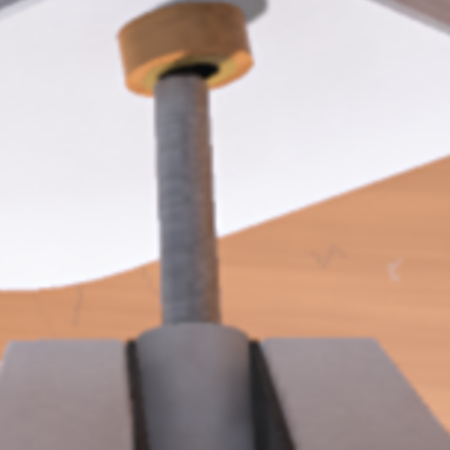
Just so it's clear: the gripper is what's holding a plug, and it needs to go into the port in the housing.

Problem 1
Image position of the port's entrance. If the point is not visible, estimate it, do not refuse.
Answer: [189, 73]
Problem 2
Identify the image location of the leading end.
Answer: [180, 79]
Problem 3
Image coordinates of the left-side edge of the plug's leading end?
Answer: [161, 80]
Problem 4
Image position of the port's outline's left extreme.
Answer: [158, 79]
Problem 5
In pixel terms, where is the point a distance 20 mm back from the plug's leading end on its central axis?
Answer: [193, 370]
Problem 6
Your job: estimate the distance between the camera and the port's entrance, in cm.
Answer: 14.2 cm
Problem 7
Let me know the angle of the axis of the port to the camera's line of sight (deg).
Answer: 71°
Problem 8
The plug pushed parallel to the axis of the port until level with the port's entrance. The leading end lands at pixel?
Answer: [179, 74]
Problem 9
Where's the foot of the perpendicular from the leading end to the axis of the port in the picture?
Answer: [190, 78]
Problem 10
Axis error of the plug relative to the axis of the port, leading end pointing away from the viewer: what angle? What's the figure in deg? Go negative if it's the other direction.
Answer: +3
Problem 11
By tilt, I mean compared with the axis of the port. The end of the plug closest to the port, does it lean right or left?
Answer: It leans right.
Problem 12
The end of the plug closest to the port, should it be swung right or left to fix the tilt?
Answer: It should be swung left.
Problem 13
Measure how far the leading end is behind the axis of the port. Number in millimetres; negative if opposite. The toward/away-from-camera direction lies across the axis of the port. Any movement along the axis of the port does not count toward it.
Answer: 0
